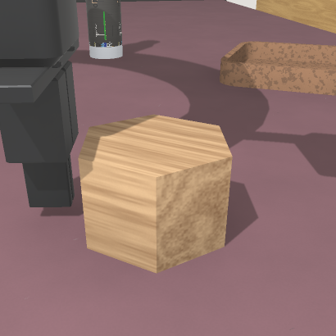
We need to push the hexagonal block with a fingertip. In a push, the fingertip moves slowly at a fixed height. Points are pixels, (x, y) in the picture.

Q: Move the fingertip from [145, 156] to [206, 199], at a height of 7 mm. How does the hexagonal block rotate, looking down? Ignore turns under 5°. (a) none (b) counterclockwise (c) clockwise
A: c

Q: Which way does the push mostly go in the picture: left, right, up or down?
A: right
